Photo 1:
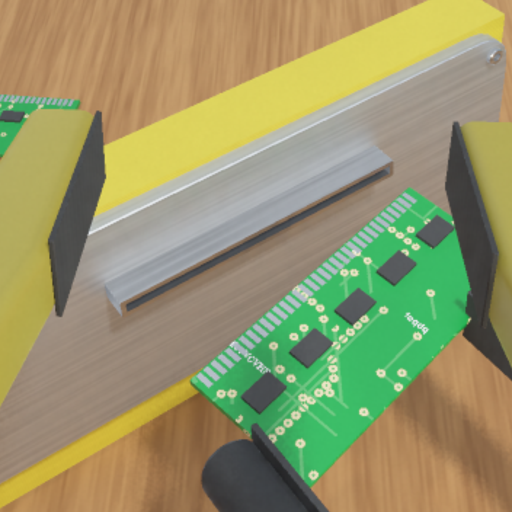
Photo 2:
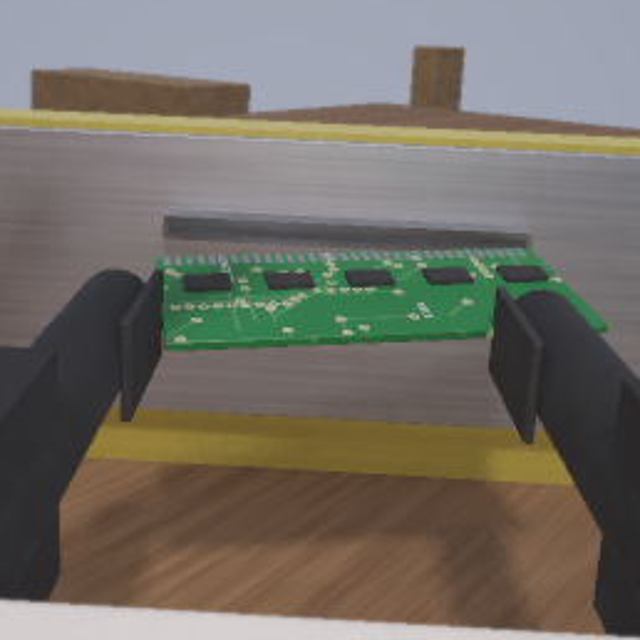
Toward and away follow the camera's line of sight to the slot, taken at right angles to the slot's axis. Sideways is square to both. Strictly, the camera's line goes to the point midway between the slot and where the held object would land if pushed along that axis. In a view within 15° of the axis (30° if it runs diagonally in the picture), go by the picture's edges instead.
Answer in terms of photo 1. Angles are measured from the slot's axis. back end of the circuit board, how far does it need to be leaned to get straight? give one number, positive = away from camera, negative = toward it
-14°
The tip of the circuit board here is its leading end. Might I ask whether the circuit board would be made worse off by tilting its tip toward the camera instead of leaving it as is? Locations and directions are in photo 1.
Yes
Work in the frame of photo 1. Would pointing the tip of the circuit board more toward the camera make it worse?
Yes
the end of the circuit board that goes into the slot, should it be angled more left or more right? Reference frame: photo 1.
right
